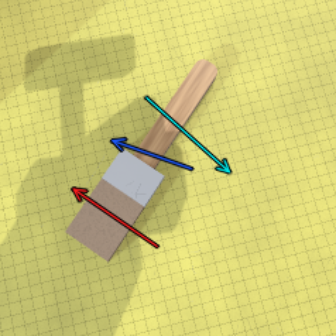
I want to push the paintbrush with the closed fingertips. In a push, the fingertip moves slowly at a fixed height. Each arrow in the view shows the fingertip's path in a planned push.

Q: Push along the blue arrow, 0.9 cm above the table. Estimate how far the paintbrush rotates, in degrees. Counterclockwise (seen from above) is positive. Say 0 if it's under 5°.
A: 34
